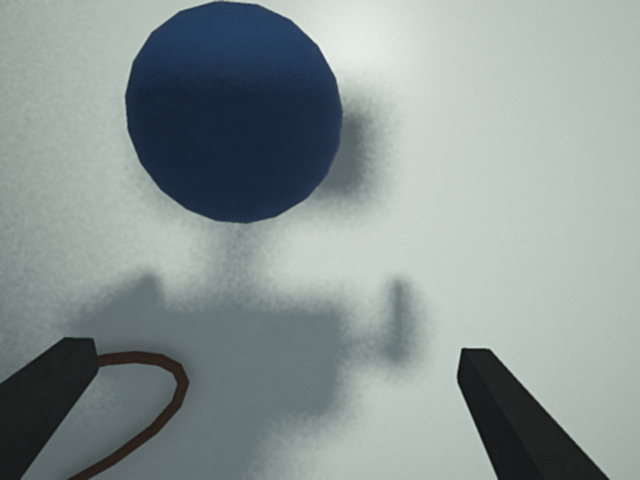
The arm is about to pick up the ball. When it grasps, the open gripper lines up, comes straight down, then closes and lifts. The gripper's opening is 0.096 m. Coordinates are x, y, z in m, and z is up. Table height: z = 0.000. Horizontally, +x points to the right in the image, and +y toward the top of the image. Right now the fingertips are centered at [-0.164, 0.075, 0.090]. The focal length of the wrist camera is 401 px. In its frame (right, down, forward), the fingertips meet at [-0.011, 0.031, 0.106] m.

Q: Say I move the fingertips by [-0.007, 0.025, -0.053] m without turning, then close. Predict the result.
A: A finger catches its edge, and pushes it aside.

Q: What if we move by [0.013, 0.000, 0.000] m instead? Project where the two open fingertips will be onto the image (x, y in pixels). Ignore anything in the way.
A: [144, 353] and [506, 362]

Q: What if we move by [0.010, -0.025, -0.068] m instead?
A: [211, 307] and [427, 313]

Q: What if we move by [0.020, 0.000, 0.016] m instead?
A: [145, 395] and [566, 406]

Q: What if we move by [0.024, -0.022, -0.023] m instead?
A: [215, 366] and [499, 373]

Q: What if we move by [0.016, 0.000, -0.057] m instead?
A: [213, 265] and [454, 271]
